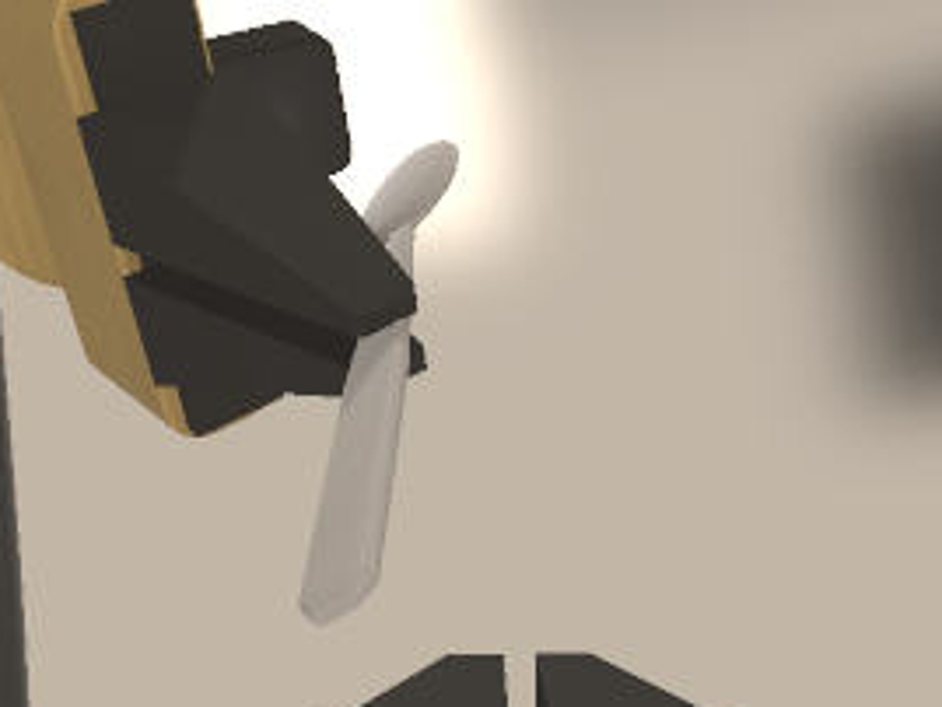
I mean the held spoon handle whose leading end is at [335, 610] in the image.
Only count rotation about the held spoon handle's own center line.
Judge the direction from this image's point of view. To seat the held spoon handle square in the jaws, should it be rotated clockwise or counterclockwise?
Clockwise
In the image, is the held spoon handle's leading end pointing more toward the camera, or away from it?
Toward
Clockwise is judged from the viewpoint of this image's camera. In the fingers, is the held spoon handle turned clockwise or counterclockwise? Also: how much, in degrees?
31° counterclockwise
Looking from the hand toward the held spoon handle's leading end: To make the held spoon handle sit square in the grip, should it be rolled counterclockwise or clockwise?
Counterclockwise
